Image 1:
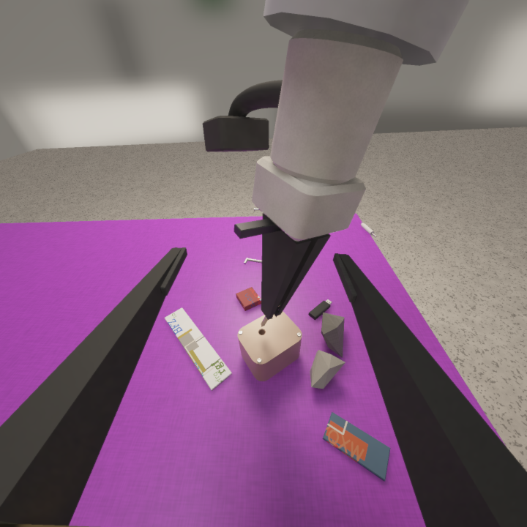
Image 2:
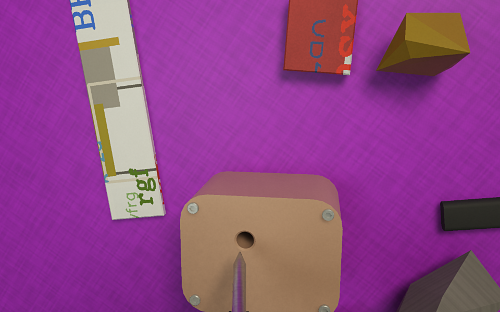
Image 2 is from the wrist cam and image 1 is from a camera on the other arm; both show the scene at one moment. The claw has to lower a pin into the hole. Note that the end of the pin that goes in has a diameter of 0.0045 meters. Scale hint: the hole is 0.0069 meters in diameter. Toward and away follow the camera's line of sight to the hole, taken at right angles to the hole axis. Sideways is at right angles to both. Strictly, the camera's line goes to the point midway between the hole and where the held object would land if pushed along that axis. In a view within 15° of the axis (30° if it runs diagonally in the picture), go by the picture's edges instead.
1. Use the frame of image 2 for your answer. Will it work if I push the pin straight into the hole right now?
Not yet. Swing the pin's back end 14.6 deg left and 13.4 deg to the near side, pivoting on its tip. Then guide it straight in.
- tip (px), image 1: (261, 326)
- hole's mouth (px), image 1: (261, 332)
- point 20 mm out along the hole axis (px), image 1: (261, 321)
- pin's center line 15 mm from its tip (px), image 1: (265, 320)
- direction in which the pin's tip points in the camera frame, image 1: [-0.25, 0.63, 0.74]
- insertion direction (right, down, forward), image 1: [0.05, 0.77, 0.63]
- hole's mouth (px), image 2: (244, 240)
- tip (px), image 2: (239, 252)
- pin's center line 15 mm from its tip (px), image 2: (239, 282)
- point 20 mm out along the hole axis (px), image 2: (235, 262)
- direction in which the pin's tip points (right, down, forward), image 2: [-0.01, -0.48, 0.87]
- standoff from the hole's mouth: 10.6 mm
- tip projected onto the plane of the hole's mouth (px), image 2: (244, 241)
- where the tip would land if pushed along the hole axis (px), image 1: (261, 332)
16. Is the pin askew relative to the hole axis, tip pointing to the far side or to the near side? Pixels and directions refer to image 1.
far side
